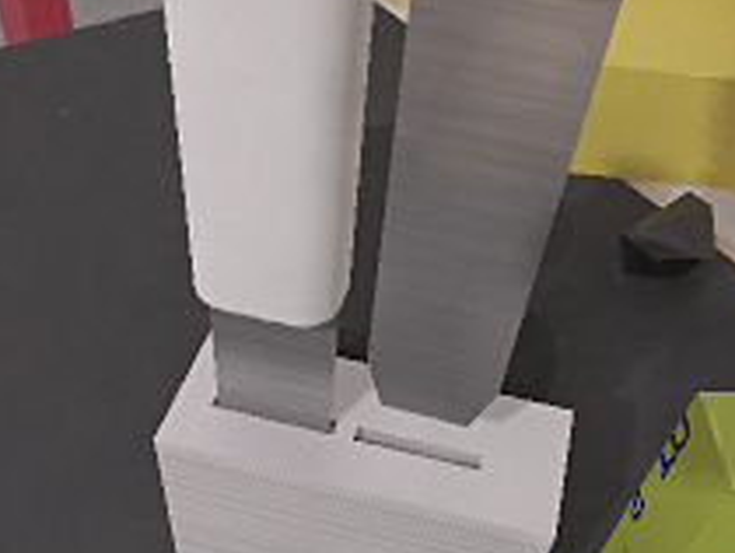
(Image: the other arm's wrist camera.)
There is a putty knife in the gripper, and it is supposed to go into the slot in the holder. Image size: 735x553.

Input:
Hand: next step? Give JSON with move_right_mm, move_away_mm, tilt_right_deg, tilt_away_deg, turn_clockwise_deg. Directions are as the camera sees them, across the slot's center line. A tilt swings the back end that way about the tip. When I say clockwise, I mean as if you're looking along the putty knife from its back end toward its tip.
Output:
{"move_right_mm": 0.1, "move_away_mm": 2.0, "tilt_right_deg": 0, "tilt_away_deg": 0, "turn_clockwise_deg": -2}

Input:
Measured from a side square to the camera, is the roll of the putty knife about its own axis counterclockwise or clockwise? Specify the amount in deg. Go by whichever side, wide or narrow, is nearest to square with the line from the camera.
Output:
5° clockwise

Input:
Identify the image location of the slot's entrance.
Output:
(418, 448)

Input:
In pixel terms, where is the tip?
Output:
(424, 414)

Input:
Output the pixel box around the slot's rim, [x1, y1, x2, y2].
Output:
[353, 426, 483, 470]

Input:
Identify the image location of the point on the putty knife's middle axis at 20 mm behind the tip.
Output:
(448, 302)

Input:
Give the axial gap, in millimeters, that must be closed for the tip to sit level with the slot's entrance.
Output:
9.6 mm

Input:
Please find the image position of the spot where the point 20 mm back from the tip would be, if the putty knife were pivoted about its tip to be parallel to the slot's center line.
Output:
(448, 302)

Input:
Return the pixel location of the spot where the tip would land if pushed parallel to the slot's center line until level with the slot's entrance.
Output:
(415, 457)
